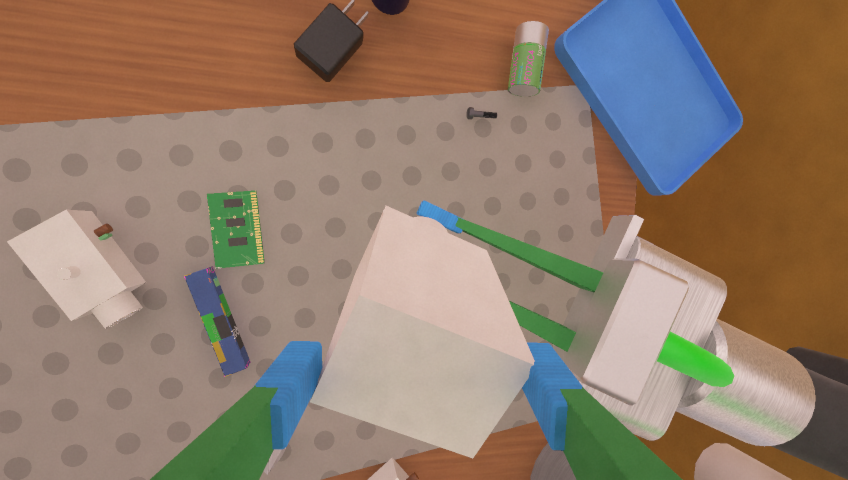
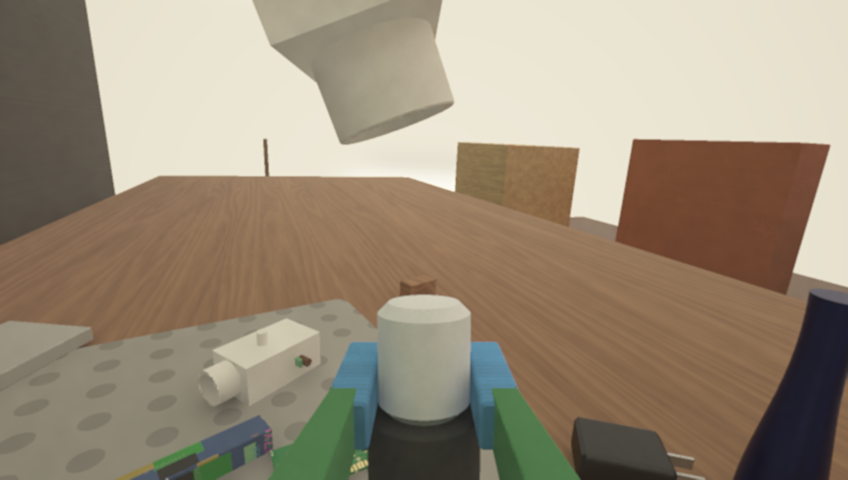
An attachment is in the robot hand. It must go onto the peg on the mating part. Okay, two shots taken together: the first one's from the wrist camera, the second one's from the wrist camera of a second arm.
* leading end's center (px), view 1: (420, 246)
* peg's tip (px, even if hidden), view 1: (426, 237)
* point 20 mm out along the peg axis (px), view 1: (427, 236)
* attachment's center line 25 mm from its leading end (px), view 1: (420, 276)
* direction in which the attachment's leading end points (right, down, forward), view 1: [-0.01, -0.35, 0.94]
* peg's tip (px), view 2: (423, 301)
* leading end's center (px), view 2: (397, 125)
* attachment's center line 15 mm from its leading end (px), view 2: (369, 45)
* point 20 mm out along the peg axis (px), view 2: (423, 197)
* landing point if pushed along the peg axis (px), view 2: (398, 300)
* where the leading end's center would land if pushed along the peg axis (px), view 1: (420, 246)

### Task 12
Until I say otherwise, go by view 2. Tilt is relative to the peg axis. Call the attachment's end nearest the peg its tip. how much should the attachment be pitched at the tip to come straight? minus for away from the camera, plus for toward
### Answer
+9°

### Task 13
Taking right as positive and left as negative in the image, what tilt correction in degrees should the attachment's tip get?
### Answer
-20°

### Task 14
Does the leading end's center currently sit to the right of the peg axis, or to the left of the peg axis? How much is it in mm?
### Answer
5.0 mm left

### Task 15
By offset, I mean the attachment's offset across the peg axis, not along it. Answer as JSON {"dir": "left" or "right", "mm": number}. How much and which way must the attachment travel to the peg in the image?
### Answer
{"dir": "right", "mm": 5.0}
